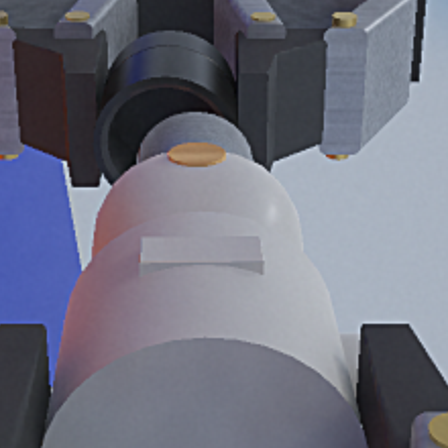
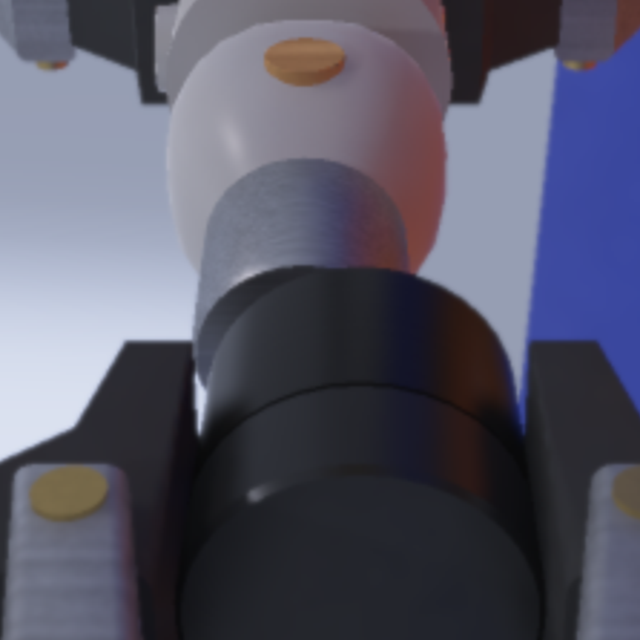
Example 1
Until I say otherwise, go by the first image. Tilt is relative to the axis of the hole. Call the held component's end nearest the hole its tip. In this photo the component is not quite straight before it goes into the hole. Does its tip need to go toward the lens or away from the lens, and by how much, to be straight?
Toward the lens, 2.1°
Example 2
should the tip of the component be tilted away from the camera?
no
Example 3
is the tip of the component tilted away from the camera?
yes
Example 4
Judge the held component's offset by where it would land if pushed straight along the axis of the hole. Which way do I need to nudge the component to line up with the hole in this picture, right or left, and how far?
Left, 4.8 mm
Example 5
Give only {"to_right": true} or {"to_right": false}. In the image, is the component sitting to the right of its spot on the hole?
{"to_right": true}
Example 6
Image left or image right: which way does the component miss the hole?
Image right
